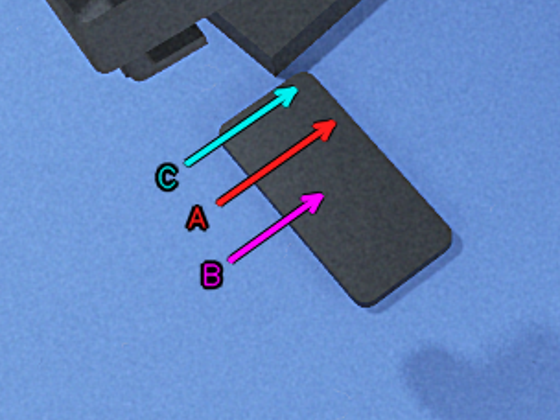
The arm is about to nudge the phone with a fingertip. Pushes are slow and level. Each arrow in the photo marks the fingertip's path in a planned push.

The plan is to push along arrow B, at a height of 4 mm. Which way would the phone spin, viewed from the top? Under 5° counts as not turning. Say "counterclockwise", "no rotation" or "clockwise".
no rotation
